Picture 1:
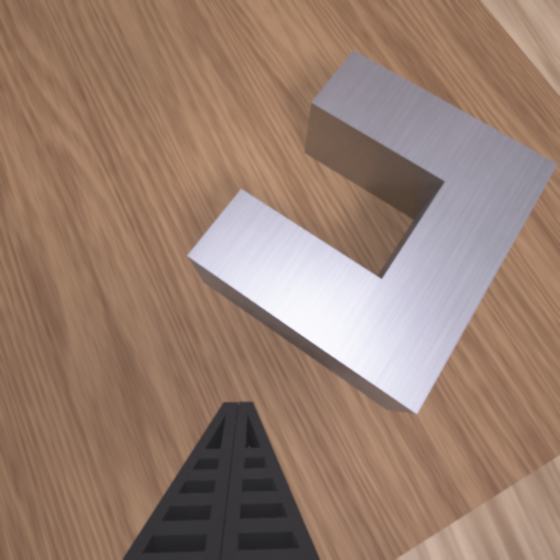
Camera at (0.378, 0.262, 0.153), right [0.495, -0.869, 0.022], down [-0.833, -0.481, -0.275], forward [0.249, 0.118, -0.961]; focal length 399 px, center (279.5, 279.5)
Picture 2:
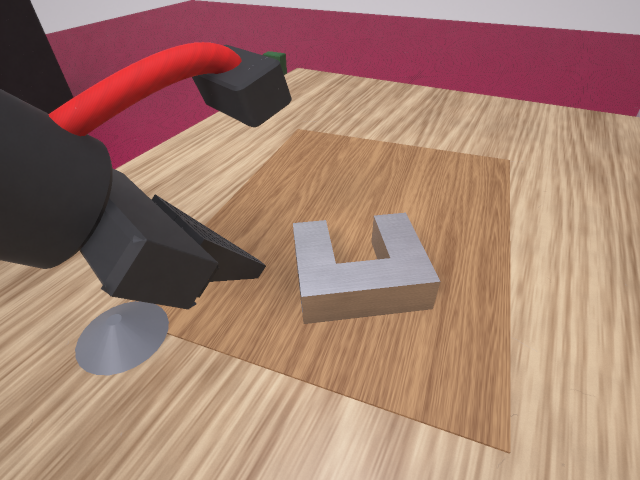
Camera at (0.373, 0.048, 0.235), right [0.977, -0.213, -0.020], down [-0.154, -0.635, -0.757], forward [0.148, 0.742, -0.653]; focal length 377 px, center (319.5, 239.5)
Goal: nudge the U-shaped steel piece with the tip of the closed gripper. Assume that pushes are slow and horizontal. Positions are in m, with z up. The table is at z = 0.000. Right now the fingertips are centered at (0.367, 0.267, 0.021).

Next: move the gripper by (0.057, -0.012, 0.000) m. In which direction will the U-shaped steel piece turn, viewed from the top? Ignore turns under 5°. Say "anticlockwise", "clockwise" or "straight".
straight

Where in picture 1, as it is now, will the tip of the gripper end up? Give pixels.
(353, 283)

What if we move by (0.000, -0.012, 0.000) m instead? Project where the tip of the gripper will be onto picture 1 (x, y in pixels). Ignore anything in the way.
(271, 436)

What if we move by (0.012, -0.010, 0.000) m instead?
(284, 398)
